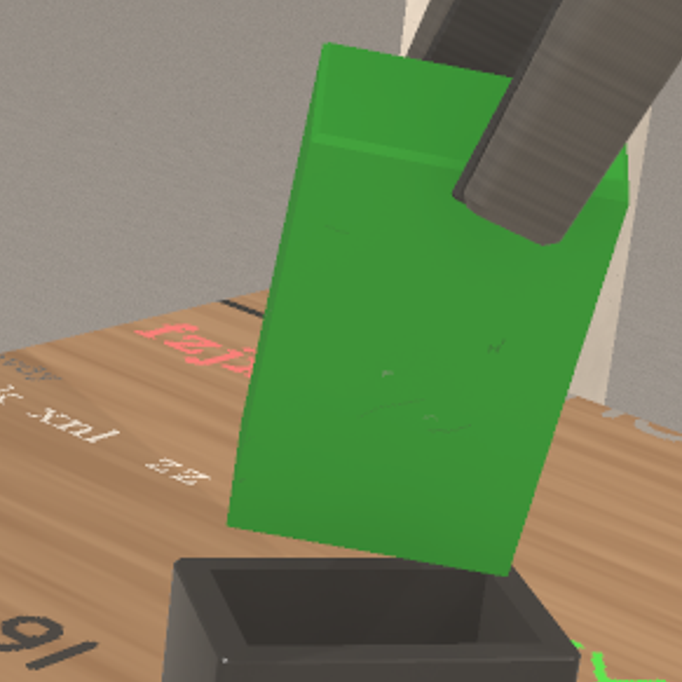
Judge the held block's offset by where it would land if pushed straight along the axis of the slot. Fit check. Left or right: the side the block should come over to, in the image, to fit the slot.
Right

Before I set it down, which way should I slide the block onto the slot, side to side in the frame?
Right

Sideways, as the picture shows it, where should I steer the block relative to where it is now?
Further right

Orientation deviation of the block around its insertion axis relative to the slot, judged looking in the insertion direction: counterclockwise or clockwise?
clockwise

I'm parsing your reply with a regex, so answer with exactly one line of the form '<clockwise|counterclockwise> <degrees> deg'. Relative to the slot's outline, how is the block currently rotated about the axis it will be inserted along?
clockwise 15 deg

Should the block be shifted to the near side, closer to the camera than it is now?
Yes

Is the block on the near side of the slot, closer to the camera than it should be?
No

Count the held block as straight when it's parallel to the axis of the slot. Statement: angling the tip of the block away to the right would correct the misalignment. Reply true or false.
true

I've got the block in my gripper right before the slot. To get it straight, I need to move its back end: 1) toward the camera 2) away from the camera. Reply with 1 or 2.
2

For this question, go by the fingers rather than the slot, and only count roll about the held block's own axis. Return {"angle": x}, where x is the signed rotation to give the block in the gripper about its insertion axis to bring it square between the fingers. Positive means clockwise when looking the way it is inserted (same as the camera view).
{"angle": -16}

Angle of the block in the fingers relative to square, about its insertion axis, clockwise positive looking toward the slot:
+16°

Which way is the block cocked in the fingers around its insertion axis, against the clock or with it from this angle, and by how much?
With the clock, 16°
